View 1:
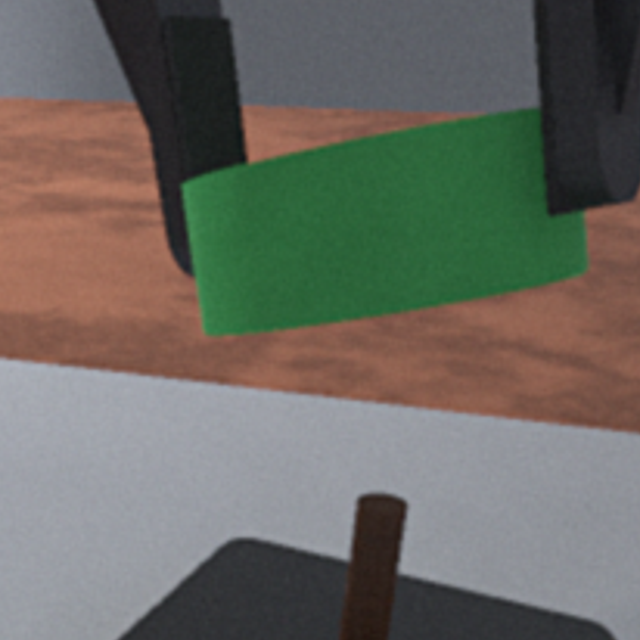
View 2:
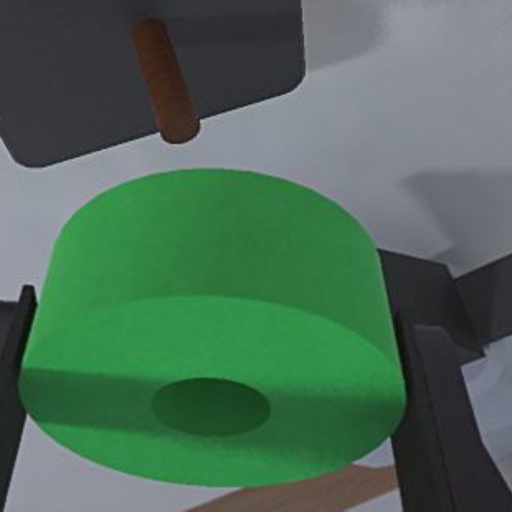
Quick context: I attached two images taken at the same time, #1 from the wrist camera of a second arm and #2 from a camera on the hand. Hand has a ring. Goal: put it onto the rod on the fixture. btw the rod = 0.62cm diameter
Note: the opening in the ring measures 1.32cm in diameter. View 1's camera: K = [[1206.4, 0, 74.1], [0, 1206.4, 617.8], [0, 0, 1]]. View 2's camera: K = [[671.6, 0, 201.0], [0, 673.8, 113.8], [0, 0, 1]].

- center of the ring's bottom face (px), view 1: (387, 303)
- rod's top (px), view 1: (382, 502)
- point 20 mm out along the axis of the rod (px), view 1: (405, 341)
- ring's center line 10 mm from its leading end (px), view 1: (378, 210)
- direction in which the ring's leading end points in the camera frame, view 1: [0.17, 0.95, 0.26]
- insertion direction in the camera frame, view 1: [0.00, 0.87, 0.49]
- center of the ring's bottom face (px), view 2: (214, 282)
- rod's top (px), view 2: (180, 129)
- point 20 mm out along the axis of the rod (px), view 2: (216, 238)
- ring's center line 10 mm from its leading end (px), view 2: (212, 355)
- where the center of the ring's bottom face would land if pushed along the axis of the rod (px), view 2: (172, 143)
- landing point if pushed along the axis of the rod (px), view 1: (361, 506)

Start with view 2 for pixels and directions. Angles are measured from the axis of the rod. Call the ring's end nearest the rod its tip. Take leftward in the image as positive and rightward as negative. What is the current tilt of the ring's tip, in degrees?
-16°

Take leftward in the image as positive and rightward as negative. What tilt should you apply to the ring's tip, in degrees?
16°

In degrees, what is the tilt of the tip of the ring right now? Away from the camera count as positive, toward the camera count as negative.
+8°

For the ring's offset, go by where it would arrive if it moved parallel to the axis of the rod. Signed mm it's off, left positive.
1.9 mm

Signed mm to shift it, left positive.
-1.9 mm

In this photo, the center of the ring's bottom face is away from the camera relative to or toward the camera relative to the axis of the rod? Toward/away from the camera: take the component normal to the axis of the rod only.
away

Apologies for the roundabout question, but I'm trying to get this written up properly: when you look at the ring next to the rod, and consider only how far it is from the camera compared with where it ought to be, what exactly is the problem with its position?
It's too far from the camera
